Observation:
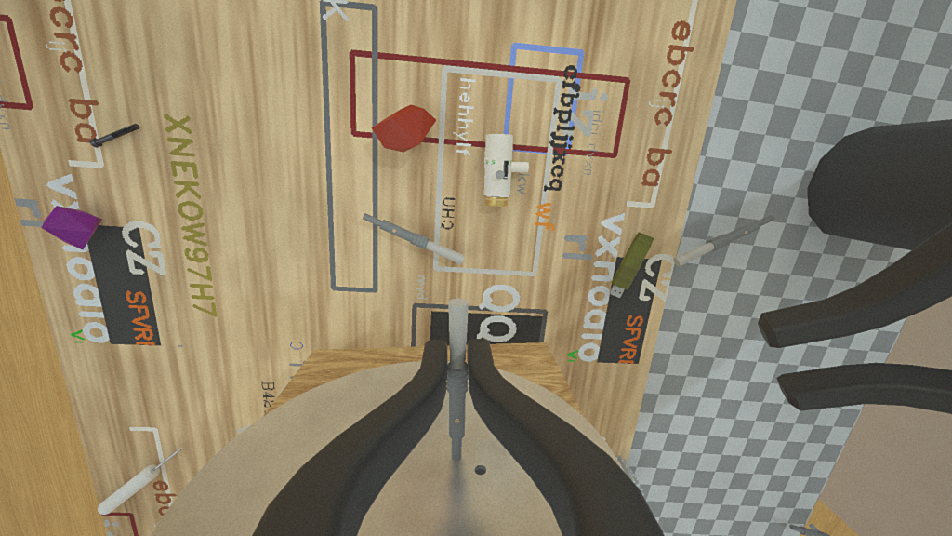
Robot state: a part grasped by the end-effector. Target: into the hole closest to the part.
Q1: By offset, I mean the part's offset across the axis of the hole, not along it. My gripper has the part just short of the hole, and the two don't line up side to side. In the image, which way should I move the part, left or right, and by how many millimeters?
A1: Right, 9 mm

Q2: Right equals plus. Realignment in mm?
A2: 9 mm

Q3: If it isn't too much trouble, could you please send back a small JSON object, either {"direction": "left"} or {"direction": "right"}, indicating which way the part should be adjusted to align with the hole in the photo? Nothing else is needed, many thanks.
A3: {"direction": "right"}

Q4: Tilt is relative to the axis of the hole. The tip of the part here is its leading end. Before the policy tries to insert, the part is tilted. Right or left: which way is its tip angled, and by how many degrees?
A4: Left, 2 degrees

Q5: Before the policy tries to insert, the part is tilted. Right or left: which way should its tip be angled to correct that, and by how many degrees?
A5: Right, 2 degrees

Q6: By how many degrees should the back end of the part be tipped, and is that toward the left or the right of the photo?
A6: 2°, toward the left.

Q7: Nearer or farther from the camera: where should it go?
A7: nearer

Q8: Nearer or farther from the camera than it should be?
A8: farther
